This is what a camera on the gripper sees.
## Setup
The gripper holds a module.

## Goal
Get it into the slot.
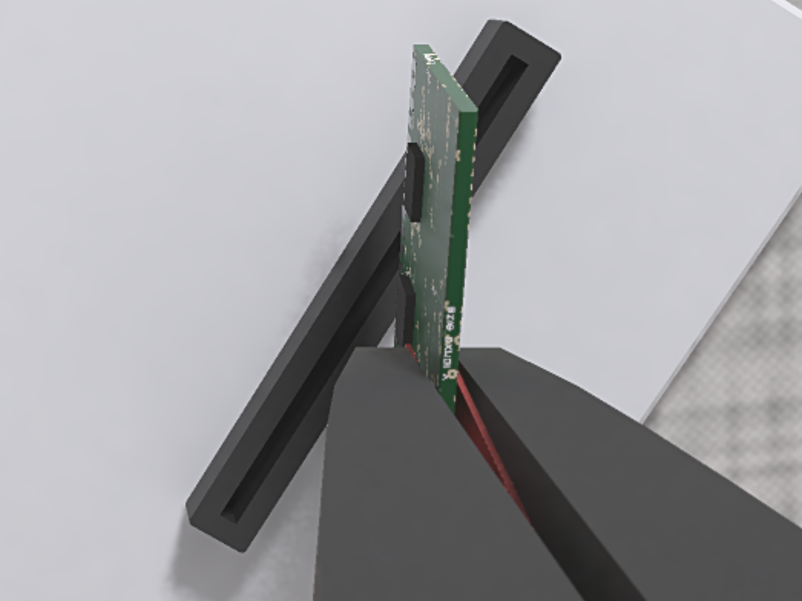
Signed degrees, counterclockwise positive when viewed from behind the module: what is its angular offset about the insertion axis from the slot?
+30
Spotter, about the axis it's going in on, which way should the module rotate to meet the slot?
Clockwise
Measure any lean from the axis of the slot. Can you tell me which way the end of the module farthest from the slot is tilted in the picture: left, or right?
Left
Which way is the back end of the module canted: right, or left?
It's canted left.
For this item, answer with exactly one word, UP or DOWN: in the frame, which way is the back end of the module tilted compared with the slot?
DOWN
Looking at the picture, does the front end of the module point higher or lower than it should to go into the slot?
higher
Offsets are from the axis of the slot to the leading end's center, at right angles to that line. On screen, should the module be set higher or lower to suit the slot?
higher
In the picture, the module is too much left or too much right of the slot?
Too much right
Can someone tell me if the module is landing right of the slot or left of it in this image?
It's landing right of it.
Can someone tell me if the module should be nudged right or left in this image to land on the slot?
It should be nudged left.
